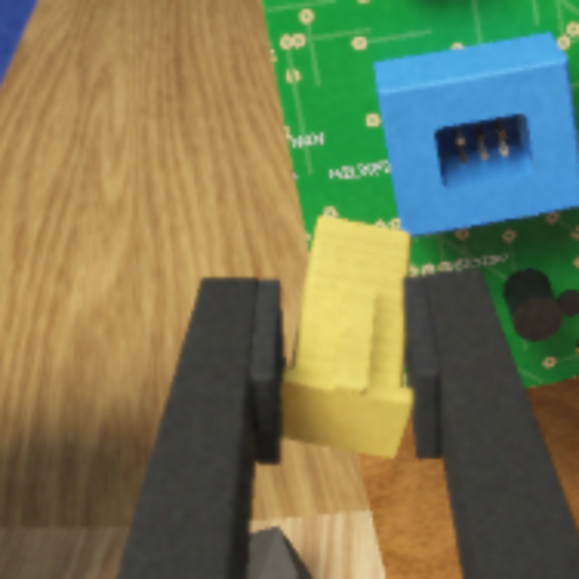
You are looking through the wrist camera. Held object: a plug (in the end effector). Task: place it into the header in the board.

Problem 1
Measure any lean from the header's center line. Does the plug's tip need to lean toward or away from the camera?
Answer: It needs to lean away from the camera.
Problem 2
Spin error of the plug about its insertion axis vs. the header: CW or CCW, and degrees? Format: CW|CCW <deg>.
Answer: CW 21
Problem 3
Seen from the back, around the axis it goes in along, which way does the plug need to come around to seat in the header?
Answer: Counterclockwise
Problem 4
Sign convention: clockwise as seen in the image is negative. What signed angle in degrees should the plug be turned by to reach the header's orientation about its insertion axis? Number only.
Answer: 21
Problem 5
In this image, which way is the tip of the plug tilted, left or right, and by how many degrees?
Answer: Right, 7 degrees
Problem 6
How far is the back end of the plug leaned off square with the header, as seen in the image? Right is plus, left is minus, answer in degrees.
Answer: -7°
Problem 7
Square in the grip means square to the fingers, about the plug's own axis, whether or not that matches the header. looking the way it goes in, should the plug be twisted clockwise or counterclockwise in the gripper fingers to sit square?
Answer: counterclockwise
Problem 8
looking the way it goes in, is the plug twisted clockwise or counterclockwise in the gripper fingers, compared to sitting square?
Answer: clockwise
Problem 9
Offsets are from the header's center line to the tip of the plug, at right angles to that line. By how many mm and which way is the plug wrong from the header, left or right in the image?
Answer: 16.2 mm left
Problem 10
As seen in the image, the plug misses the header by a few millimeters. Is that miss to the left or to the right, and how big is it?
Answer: To the left, 16.2 mm
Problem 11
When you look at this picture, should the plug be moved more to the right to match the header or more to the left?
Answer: right
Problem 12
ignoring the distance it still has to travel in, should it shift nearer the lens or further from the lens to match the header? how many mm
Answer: nearer the lens, 6.2 mm
